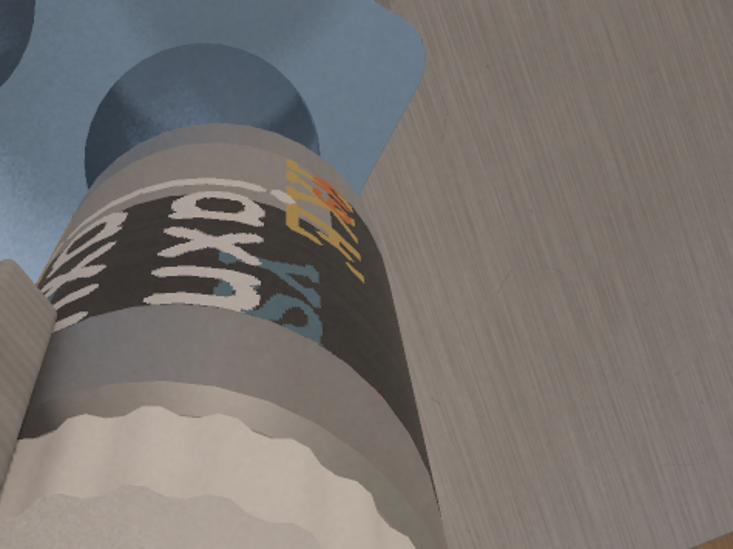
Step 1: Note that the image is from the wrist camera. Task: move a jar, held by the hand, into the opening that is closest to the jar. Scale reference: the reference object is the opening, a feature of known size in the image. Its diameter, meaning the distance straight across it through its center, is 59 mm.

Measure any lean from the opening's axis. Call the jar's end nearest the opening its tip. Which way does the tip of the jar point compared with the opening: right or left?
Right

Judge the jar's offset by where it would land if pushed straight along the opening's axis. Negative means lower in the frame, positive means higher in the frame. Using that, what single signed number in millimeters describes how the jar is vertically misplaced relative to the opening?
-6 mm

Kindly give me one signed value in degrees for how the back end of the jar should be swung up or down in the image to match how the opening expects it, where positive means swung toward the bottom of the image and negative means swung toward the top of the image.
-7°

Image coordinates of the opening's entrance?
(203, 161)

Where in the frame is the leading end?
(222, 275)

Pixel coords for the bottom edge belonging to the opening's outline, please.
(203, 279)

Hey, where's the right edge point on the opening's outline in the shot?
(320, 159)

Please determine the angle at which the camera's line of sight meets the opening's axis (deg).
12 degrees

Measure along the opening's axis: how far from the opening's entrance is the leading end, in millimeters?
Unclear from nearly end-on: roughly 61 to 89 mm. A side view would help.

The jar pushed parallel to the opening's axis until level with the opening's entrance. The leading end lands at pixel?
(193, 185)

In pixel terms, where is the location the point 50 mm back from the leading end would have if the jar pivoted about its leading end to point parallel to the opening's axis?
(259, 387)
